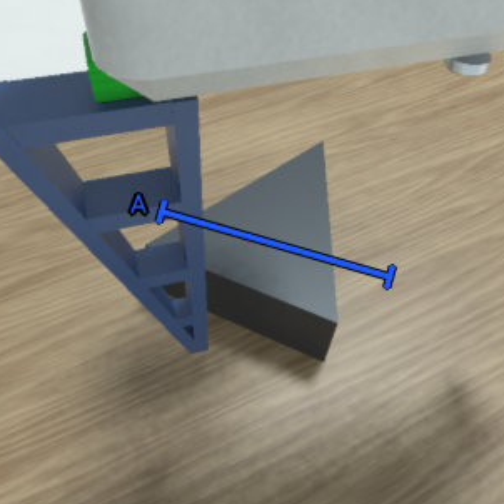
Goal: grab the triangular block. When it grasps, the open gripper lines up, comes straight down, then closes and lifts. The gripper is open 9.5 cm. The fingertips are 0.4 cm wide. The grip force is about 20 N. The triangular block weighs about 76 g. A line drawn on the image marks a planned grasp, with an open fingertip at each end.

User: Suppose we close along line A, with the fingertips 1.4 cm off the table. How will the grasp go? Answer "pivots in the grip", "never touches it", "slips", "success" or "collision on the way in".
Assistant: success
